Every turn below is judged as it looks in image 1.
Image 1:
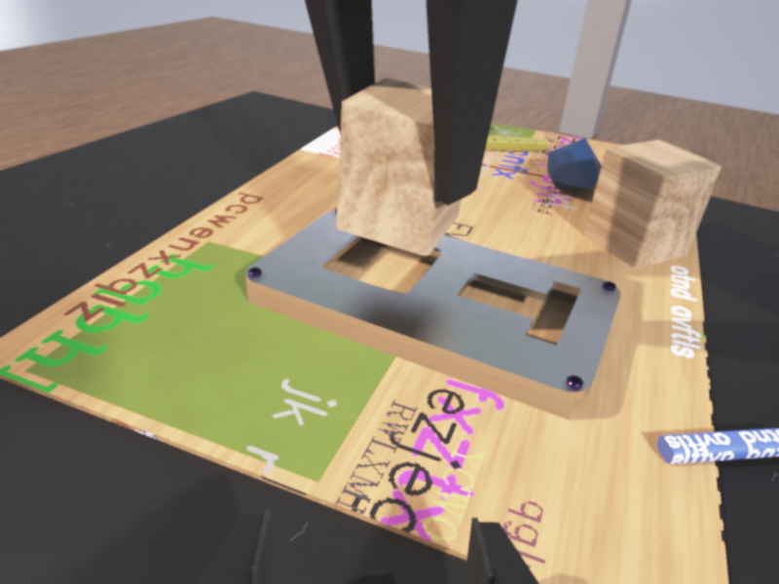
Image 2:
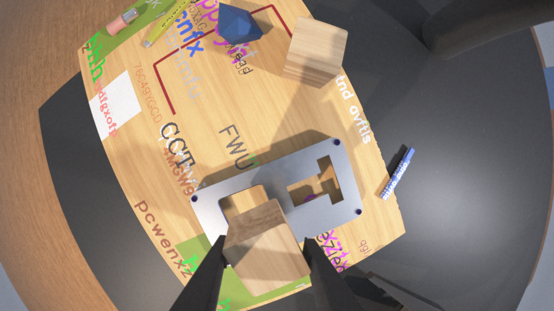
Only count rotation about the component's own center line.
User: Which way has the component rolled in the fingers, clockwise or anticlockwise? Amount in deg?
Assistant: Anticlockwise, 28.6°
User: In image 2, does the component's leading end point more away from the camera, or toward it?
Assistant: Away
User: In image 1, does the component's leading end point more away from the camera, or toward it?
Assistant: Away
